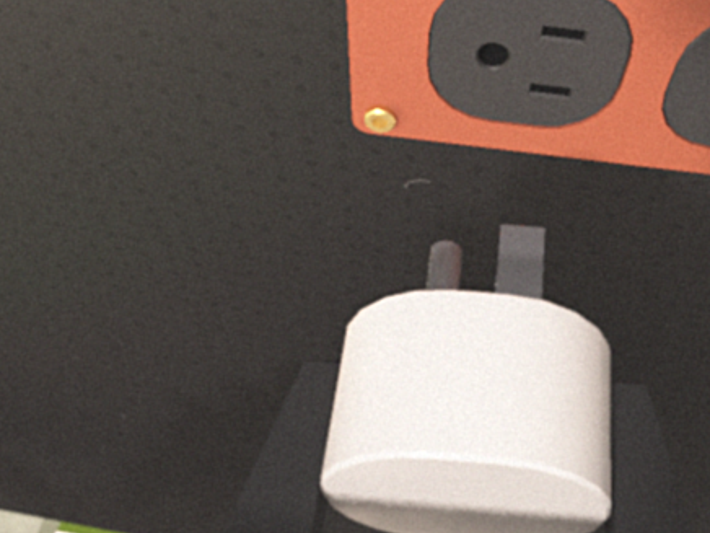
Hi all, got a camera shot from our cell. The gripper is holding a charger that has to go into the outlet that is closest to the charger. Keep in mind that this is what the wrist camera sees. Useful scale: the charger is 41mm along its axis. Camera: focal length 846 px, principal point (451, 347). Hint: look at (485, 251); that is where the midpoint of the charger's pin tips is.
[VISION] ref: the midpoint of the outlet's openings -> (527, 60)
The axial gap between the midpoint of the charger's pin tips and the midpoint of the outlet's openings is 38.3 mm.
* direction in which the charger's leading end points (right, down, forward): [0.09, -0.86, 0.50]
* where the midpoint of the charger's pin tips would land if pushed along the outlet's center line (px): (501, 69)
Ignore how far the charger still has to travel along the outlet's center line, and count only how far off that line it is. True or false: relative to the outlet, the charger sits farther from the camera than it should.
True
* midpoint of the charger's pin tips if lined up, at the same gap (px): (514, 244)
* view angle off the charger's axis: 53.1 degrees
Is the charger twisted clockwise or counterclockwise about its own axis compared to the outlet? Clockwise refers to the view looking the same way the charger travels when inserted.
counterclockwise
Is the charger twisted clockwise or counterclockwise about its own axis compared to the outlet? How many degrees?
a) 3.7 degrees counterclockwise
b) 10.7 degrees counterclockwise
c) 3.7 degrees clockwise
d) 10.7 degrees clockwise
a
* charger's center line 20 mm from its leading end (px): (475, 365)
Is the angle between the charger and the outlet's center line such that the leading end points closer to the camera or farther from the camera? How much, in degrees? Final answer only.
2.3 degrees farther
